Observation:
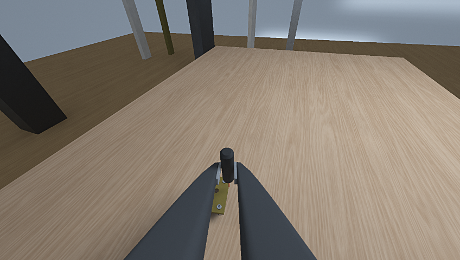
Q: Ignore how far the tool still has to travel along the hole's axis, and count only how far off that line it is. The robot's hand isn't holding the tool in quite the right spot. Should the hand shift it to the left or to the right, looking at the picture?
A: It should shift it to the left.

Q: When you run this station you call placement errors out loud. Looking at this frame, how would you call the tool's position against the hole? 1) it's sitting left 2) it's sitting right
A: 2

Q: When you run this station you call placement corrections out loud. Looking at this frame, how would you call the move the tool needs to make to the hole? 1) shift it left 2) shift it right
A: 1

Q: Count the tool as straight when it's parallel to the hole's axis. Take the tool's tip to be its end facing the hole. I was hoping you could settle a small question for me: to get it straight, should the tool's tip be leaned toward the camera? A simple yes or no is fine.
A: Yes

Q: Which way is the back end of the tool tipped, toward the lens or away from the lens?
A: Toward the lens

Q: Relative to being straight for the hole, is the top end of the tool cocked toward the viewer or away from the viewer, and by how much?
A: Toward the viewer, 8°
